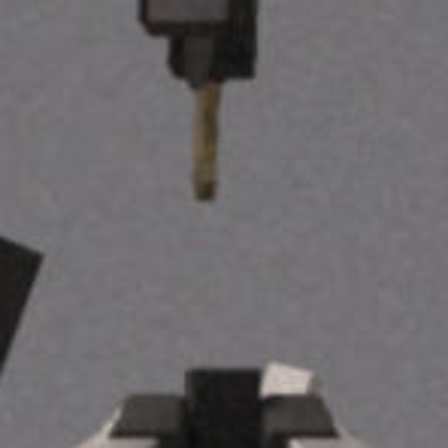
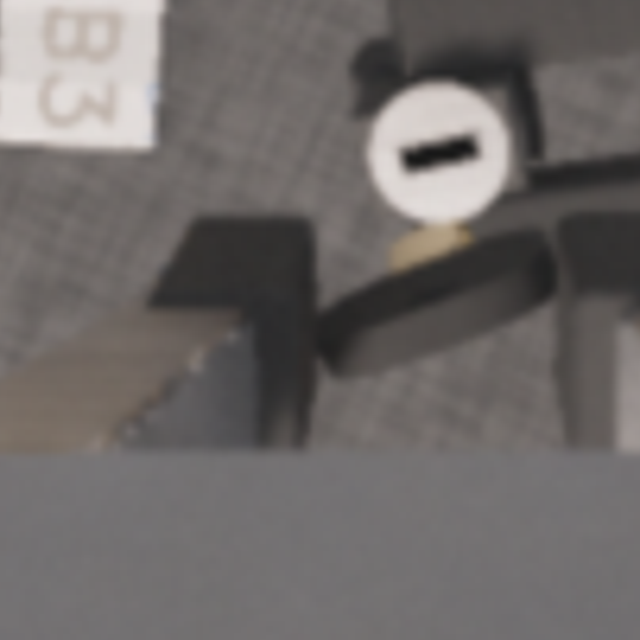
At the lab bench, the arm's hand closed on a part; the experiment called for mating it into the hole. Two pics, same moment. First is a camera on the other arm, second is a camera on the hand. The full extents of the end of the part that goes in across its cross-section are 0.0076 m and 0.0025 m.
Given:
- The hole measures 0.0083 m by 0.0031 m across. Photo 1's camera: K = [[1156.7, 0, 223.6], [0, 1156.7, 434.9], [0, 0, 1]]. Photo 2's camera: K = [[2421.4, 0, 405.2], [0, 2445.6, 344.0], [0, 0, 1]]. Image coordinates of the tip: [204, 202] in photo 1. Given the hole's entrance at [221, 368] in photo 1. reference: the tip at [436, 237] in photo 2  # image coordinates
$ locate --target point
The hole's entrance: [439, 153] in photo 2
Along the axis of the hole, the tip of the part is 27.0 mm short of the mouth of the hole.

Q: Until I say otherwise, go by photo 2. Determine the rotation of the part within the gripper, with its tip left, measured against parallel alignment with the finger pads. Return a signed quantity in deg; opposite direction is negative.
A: 0
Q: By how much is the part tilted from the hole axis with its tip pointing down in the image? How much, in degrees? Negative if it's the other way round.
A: 3
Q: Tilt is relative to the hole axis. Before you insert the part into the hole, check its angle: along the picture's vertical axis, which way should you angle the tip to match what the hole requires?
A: Up
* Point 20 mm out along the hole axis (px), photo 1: [219, 245]
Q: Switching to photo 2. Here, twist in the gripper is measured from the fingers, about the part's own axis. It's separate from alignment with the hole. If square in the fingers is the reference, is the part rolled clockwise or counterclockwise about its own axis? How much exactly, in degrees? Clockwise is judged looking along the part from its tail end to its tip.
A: Counterclockwise, 21°
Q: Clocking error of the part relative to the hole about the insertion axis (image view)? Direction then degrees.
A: CCW 8 deg
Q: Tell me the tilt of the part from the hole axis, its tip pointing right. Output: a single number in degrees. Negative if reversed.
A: -2
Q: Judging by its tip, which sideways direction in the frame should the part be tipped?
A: Right
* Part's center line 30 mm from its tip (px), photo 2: [436, 307]
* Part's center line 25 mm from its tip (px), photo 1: [209, 44]
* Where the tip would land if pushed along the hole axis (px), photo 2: [446, 174]
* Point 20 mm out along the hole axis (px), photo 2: [431, 197]
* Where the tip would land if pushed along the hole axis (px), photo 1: [208, 368]
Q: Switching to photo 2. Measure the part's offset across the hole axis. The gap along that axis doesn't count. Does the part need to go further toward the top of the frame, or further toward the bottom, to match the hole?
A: Further toward the top
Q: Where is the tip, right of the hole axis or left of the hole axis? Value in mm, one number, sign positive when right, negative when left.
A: 0.7
